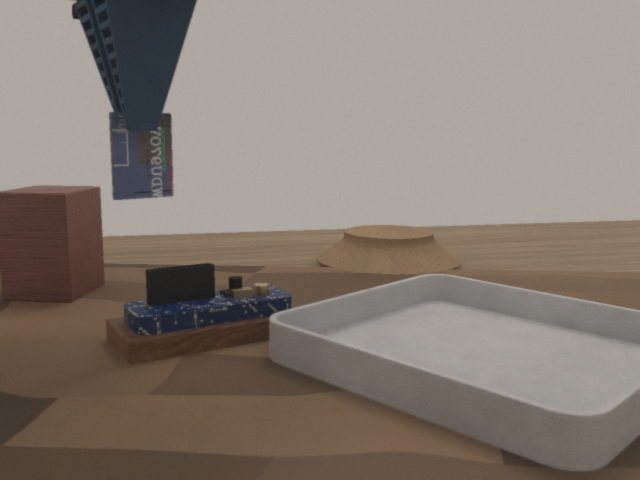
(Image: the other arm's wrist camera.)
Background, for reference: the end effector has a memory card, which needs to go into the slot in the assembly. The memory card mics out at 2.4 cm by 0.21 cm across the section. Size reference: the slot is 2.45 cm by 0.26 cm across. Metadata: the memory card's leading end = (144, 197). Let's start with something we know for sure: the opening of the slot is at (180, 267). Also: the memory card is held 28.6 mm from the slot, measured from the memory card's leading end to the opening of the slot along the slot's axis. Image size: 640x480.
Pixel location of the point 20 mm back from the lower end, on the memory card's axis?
(142, 145)
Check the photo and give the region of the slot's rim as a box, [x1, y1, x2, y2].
[149, 263, 210, 270]
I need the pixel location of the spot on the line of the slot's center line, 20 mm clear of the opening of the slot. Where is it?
(179, 217)
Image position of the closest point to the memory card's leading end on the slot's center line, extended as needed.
(178, 196)
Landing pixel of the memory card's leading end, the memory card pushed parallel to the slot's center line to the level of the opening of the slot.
(146, 271)
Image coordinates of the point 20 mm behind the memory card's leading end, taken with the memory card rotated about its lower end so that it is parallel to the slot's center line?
(142, 145)
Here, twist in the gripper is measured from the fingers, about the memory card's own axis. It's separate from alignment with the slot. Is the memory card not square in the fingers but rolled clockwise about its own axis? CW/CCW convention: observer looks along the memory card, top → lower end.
No
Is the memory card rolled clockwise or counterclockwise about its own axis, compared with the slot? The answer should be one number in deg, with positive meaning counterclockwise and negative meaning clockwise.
+10
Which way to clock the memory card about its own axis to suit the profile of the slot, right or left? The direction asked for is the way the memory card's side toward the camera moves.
Left
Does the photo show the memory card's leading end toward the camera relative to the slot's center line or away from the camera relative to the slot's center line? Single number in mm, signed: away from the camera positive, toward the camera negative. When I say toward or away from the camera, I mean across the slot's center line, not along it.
-5.2
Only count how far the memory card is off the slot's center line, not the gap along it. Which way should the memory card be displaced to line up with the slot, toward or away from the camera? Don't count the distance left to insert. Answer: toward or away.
away
